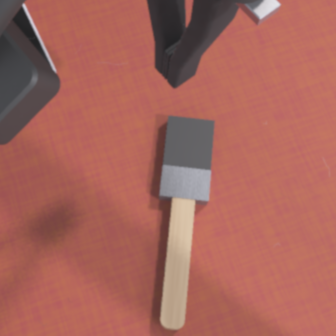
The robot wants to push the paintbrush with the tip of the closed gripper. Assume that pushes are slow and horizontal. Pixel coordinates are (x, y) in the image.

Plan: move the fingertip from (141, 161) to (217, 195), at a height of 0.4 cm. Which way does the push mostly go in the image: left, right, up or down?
right

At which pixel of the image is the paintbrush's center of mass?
(183, 201)

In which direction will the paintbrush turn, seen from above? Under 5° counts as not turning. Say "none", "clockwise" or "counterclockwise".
clockwise
